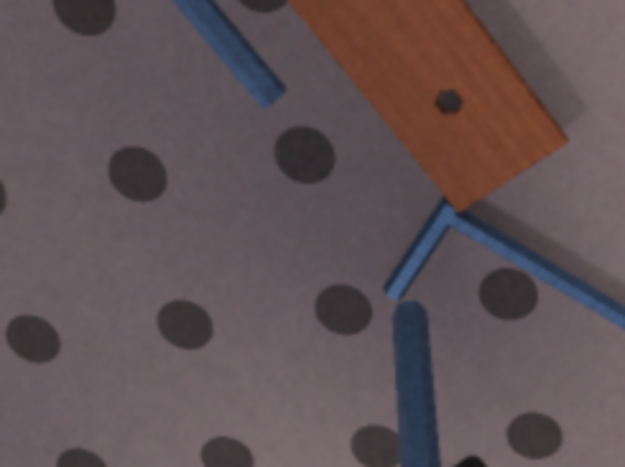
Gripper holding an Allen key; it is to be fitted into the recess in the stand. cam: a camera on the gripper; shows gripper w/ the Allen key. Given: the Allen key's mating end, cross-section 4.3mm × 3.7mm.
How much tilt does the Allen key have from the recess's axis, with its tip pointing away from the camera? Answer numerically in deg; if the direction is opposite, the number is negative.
-1

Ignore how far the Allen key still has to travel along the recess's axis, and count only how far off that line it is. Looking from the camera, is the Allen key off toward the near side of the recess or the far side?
Near side

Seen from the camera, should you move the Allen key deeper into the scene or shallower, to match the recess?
Deeper

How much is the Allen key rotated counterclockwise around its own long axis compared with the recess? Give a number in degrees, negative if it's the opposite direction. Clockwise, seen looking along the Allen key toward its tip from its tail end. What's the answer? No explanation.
1

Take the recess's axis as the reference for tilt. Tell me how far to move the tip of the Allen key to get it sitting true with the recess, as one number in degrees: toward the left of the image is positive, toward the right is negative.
-13°

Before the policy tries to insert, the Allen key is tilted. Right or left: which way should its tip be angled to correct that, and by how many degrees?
Right, 13 degrees
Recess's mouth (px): (449,102)
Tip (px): (409,312)
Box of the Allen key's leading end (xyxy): [392, 299, 426, 325]
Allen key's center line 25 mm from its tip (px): (419,449)
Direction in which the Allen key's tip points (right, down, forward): [-0.09, -0.58, 0.81]
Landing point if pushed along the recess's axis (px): (487,76)
